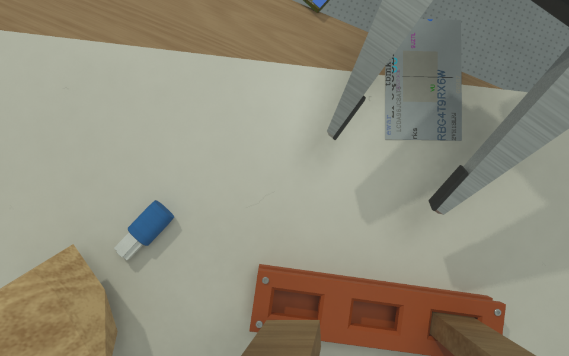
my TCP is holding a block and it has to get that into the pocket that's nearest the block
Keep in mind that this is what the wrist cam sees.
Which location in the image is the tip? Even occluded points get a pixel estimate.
(293, 333)
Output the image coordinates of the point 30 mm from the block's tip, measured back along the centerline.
(284, 353)
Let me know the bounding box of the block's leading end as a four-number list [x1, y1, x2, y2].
[266, 319, 321, 346]
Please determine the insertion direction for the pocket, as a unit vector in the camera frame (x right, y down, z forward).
[-0.03, 0.04, 1.00]
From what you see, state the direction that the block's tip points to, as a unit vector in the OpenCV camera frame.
[0.16, 0.07, 0.99]
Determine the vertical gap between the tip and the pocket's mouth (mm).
42 mm
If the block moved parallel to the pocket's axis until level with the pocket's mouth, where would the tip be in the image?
(290, 309)
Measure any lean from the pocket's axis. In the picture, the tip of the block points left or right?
right
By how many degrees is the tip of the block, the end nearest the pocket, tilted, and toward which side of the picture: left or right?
10.3° to the right
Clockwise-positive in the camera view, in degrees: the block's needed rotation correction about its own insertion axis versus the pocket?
11.0°
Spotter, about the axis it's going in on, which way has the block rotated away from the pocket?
Counterclockwise
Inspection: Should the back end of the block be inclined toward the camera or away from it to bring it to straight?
The back end should be inclined 3.7° away from the camera.
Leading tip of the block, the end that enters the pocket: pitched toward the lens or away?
Away
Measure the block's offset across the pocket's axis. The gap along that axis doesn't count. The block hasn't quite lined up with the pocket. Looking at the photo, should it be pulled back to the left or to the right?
It should be pulled back to the right.
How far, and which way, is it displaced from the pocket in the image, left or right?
4 mm left
